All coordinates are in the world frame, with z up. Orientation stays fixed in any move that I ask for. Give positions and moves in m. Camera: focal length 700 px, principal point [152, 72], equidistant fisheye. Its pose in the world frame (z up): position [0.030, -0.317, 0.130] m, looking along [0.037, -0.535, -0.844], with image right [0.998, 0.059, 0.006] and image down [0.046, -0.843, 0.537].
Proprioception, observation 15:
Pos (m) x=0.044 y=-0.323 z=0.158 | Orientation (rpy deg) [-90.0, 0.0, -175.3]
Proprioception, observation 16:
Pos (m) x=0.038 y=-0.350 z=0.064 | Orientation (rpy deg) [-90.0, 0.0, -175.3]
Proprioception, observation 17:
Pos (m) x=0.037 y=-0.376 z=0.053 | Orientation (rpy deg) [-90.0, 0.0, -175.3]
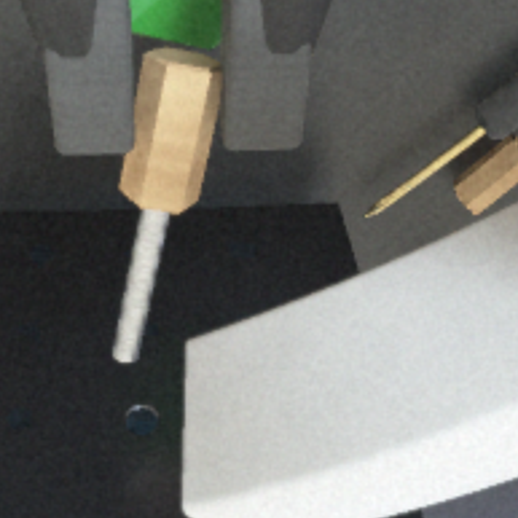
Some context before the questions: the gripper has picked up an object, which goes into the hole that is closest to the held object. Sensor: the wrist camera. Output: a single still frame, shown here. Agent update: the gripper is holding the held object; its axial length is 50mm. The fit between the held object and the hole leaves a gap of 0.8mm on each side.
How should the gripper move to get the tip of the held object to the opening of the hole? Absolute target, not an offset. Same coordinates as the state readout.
x=0.041 y=-0.398 z=0.053
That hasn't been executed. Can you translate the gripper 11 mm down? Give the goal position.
x=0.037 y=-0.376 z=0.042
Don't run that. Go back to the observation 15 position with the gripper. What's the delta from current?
x=0.007 y=0.053 z=0.105
